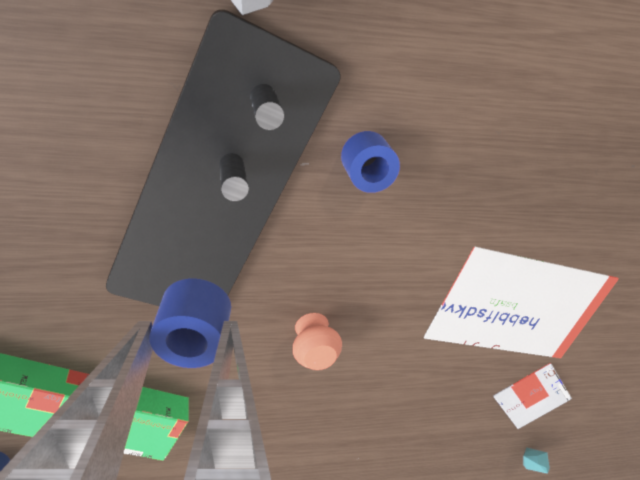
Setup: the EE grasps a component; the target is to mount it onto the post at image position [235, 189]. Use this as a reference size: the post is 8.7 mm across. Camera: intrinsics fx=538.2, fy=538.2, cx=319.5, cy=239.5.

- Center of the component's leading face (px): [197, 304]
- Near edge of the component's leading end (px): [194, 277]
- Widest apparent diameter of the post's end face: 27 px
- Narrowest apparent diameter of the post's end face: 24 px
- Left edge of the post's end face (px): [221, 189]
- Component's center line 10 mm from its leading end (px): [190, 330]
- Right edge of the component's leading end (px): [231, 305]
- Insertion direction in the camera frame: [-0.19, -0.53, 0.83]
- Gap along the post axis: 41.3 mm
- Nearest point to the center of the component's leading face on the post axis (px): [244, 260]
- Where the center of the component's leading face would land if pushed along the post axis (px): [197, 226]
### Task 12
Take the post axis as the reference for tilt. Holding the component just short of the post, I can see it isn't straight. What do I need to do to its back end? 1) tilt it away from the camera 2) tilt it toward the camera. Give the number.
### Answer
2
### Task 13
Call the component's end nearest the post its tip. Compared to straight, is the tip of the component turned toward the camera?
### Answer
Yes
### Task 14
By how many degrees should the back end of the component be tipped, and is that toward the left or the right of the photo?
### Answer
11°, toward the right.
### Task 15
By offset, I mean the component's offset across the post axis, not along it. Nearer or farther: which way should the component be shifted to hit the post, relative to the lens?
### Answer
Nearer
